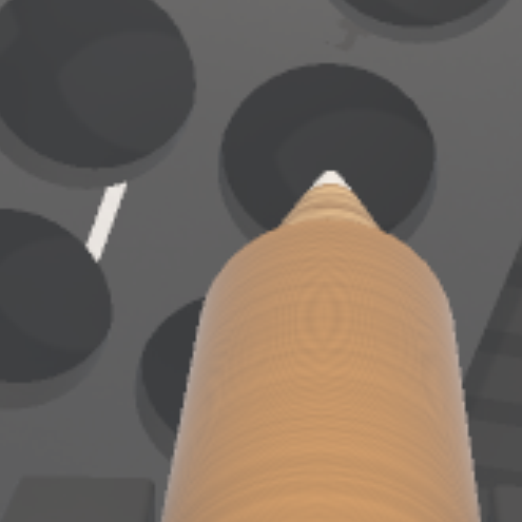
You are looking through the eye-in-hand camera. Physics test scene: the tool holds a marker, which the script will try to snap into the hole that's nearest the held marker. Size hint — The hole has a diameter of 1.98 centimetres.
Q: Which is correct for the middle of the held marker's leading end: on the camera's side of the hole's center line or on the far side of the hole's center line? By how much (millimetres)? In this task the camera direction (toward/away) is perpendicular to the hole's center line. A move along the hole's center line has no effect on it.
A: 0 mm
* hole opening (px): x=328, y=169
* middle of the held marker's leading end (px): x=330, y=180
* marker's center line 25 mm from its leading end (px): x=327, y=298
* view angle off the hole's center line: 20.1 degrees
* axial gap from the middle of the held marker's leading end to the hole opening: 3 mm
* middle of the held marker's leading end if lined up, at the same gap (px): x=327, y=180
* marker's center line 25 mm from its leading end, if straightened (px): x=327, y=298
